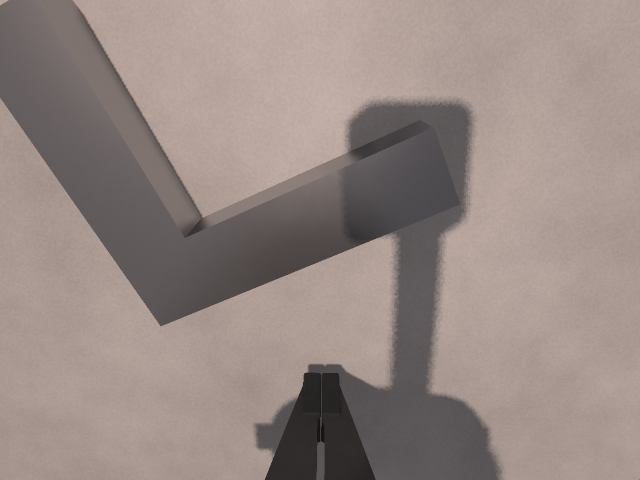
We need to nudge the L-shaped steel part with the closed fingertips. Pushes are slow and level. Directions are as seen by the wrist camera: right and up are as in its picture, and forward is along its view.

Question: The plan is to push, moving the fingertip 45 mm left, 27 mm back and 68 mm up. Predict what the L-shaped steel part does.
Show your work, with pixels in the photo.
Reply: The push goes from (321, 386) to (167, 184).
In the photo, it goes mostly up.
The center of mass is at (211, 192).
The push's line passes left of the center of mass.
Pushing up, left of the center of mass, turns it clockwise.
Answer: It slides, and turns clockwise by about 30° (seen from above).

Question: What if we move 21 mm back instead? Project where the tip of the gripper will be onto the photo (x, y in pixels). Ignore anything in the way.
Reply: (321, 410)

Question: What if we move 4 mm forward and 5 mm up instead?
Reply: (321, 369)

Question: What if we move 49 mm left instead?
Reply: (185, 386)
